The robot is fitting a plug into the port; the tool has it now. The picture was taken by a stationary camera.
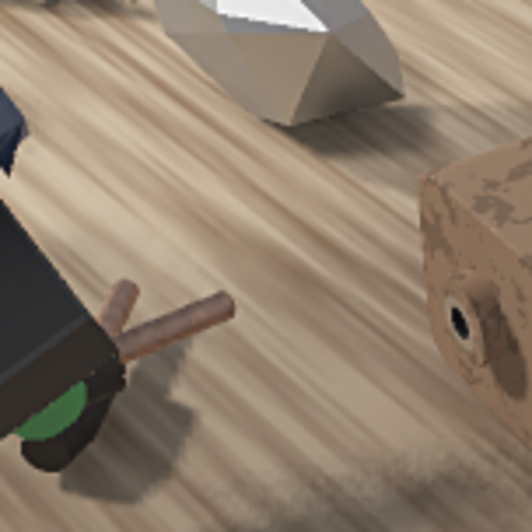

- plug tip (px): x=230, y=303
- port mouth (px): x=460, y=323
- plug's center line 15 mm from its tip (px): x=127, y=346
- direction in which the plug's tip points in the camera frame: [0.78, -0.38, 0.51]
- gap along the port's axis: 0.0235 m
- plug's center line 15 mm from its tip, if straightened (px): x=123, y=342
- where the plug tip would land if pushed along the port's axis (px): x=387, y=245

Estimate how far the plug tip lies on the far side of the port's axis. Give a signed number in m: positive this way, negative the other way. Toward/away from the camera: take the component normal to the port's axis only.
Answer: 0.0146

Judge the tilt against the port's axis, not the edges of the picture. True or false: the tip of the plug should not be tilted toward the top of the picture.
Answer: True

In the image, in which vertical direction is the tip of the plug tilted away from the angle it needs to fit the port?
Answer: Up
